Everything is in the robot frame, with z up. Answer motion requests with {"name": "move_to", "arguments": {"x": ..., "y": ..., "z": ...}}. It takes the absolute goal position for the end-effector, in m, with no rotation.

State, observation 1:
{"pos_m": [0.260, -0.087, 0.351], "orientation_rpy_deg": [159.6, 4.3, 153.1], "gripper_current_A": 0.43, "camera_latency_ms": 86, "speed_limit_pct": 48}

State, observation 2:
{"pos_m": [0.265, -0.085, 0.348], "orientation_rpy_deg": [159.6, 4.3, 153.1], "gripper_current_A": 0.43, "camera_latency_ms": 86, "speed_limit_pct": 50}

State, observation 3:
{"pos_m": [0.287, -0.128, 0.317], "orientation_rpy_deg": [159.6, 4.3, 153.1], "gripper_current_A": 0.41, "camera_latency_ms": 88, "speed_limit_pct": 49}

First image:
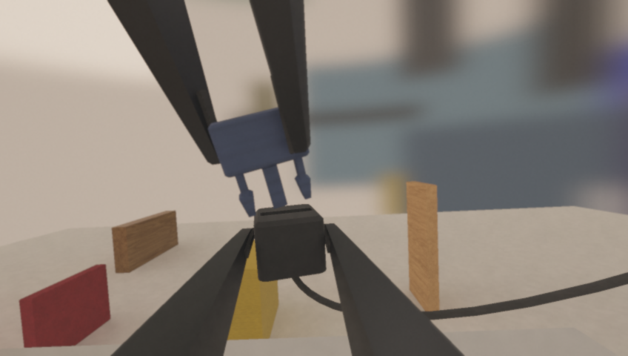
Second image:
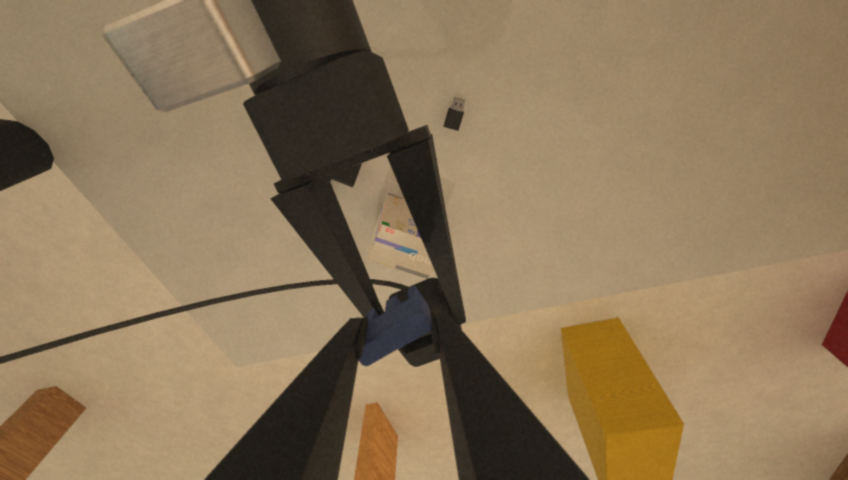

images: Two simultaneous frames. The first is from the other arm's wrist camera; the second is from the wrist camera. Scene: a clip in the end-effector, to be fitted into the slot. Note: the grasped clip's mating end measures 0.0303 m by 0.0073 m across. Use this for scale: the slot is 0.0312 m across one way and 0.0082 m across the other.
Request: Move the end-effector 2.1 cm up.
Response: {"name": "move_to", "arguments": {"x": 0.287, "y": -0.128, "z": 0.338}}
